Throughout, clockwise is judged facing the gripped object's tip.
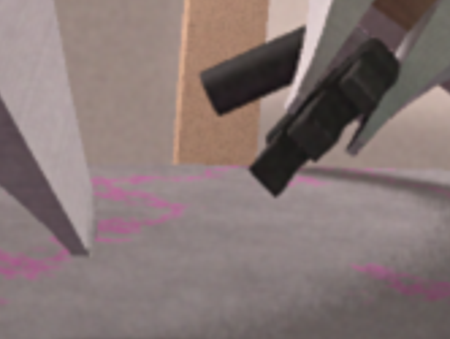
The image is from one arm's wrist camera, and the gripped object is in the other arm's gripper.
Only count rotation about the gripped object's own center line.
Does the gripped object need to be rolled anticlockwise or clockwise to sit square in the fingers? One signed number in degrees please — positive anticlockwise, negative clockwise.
11

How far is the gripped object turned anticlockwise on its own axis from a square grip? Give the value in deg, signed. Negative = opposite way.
-11
